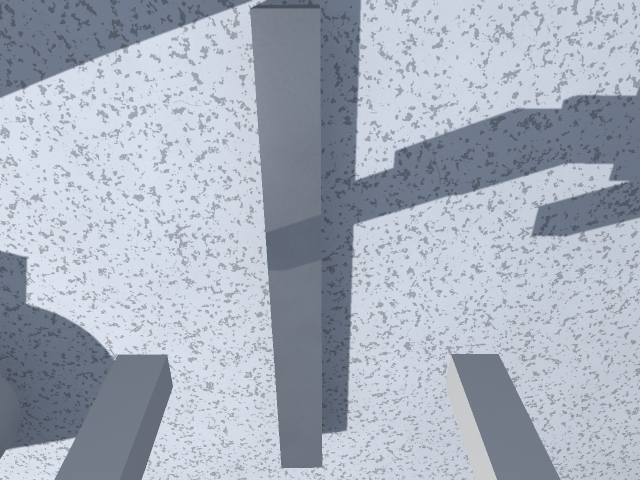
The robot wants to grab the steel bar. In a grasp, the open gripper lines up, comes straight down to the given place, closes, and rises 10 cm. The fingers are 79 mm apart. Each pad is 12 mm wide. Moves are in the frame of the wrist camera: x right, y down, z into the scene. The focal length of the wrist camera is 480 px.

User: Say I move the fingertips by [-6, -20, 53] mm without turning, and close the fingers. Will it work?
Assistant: Yes.
